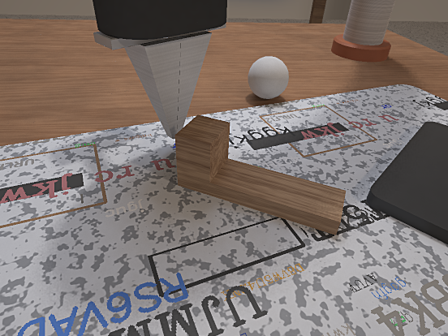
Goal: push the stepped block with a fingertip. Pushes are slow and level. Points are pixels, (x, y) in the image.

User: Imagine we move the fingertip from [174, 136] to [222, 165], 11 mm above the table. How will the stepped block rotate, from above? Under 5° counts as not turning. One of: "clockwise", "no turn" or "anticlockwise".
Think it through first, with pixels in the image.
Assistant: In the image, it goes mostly right.
The center of mass is at [238, 172].
The push's line passes through the center of mass.
Pushing right, through the center of mass, slides it with almost no turn.
Answer: no turn
